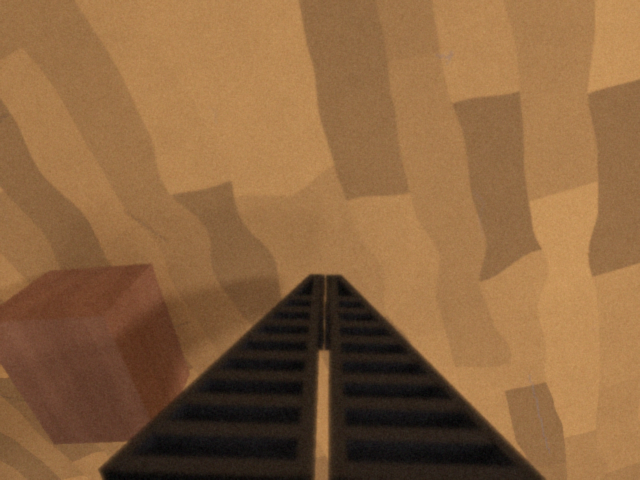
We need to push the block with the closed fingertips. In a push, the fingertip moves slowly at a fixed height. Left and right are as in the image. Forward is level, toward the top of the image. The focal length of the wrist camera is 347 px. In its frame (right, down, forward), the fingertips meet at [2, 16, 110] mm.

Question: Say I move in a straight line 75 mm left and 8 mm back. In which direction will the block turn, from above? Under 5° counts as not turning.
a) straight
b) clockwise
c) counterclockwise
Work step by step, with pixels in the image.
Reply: The push goes from [325, 289] to [97, 306].
In the image, it goes mostly left.
The center of mass is at [102, 353]. Projected to the push's height, it's at [108, 347].
The push's line passes above the center of mass.
Pushing left, above the center of mass, turns it counterclockwise.
Answer: c
